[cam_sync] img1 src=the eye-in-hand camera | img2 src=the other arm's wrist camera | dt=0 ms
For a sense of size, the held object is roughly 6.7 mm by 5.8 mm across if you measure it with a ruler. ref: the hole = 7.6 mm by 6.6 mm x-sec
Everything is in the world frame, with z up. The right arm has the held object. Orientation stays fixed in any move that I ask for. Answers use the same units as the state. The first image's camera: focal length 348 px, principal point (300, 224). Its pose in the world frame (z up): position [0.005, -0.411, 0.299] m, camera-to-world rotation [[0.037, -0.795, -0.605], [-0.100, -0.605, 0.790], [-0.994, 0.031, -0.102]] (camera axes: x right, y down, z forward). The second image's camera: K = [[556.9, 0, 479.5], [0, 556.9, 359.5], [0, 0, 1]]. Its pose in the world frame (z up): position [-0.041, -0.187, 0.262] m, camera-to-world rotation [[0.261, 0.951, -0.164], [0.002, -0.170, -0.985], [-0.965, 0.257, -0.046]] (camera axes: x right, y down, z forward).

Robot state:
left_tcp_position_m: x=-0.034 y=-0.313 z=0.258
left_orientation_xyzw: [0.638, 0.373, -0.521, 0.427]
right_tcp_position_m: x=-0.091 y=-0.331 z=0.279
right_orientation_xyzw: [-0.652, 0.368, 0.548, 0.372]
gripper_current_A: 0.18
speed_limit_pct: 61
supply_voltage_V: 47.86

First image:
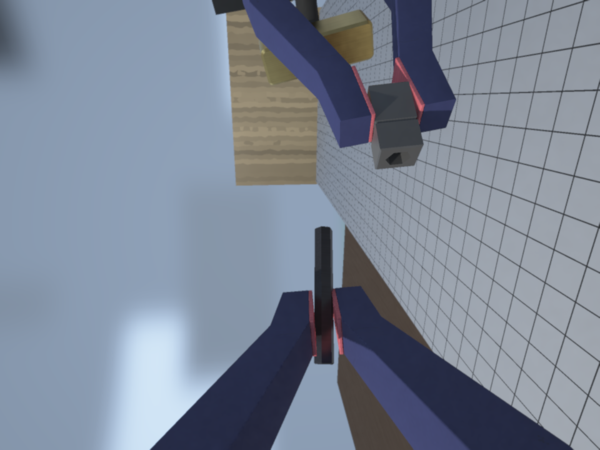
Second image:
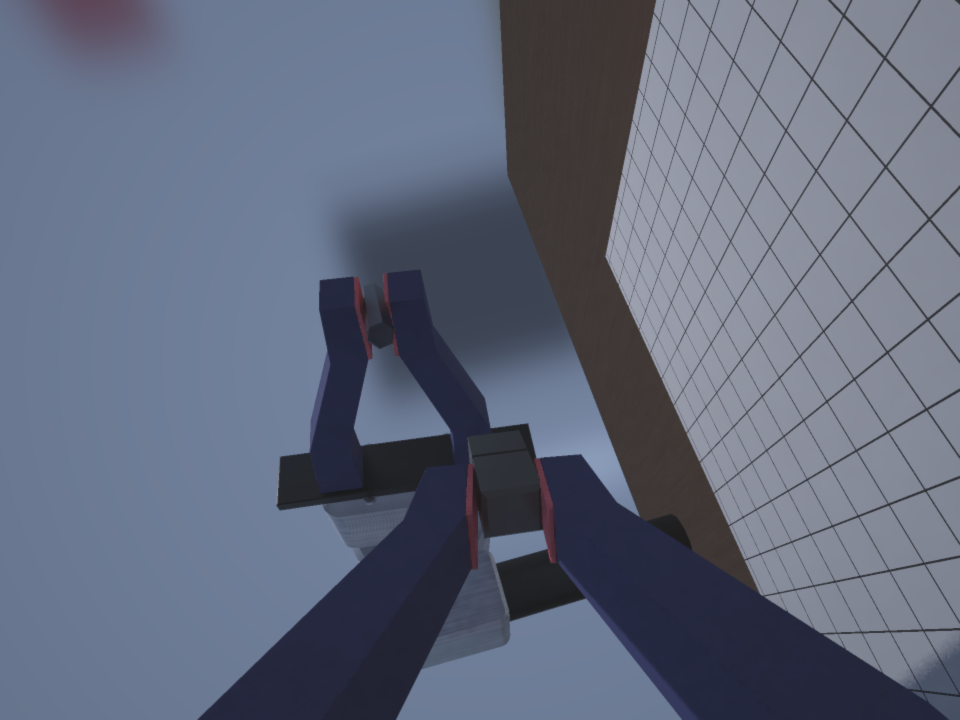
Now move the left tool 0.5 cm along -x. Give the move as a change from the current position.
x=-0.005 y=0.000 z=0.000

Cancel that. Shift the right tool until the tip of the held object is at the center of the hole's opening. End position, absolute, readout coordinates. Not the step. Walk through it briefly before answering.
Now at x=-0.091 y=-0.331 z=0.279
Move by x=0.032 y=-0.009 z=-0.018
x: -0.091 + 0.032 = -0.059
y: -0.331 - 0.009 = -0.340
z: 0.279 - 0.018 = 0.261
Answer: x=-0.059 y=-0.340 z=0.261
